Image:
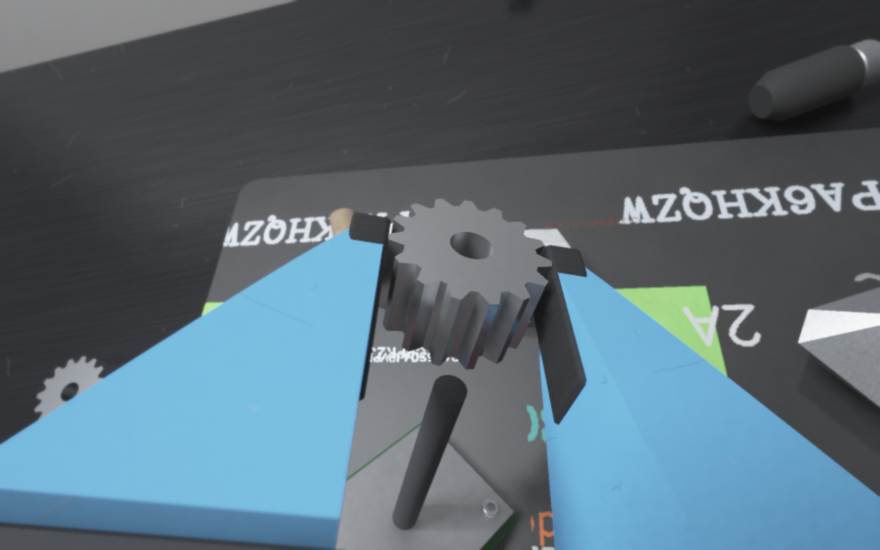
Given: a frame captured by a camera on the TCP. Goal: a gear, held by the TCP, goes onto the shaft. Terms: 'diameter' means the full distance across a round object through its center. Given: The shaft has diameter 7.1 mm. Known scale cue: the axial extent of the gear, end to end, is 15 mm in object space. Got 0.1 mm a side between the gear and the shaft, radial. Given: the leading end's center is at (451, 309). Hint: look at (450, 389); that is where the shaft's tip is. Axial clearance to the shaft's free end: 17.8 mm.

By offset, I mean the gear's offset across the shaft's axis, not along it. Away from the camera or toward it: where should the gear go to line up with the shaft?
Toward it
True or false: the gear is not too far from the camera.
False
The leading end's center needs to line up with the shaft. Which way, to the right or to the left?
Right
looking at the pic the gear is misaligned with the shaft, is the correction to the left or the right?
to the right
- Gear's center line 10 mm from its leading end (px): (464, 269)
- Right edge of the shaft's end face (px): (466, 394)
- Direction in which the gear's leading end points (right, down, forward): [-0.20, 0.75, 0.64]
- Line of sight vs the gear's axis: 46.9 degrees
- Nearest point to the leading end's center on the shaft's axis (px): (471, 330)
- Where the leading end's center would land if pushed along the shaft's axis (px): (433, 368)
